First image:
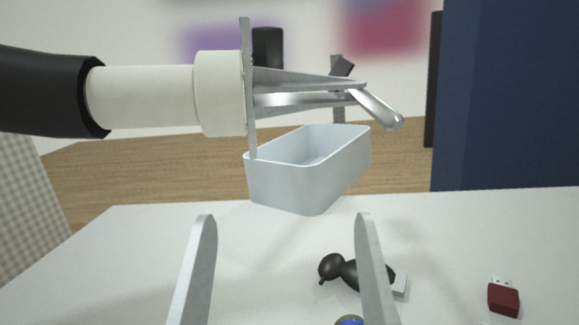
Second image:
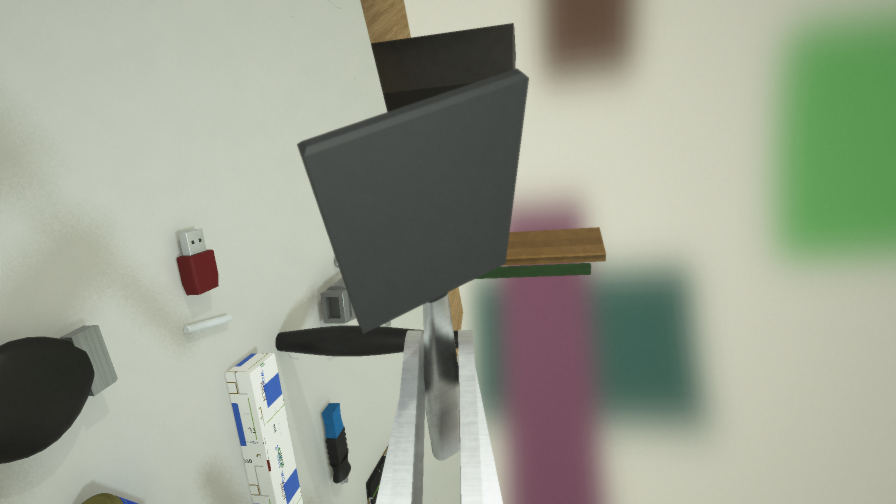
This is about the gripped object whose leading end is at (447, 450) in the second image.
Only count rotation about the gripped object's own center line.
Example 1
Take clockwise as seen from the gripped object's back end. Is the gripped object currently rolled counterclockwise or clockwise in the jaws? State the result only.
counterclockwise

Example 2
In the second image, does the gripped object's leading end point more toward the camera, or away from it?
away

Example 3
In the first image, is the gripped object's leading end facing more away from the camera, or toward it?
toward
